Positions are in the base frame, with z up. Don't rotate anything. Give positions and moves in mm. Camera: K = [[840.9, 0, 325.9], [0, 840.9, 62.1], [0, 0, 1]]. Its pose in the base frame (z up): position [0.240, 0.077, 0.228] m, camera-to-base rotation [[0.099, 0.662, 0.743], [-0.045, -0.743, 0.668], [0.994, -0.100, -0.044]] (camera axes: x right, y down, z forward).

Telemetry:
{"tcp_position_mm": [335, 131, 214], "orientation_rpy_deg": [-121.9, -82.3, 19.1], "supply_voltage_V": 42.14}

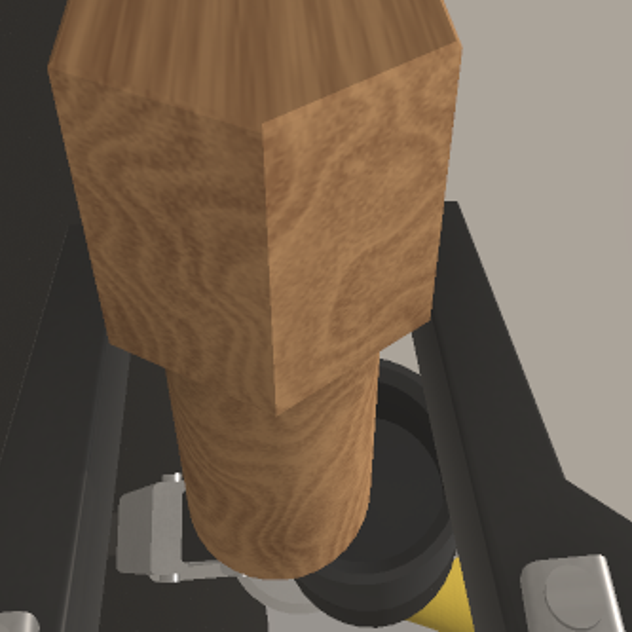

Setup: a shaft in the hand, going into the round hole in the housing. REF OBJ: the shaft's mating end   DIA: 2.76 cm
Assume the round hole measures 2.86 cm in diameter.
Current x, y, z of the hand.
[335, 131, 214]
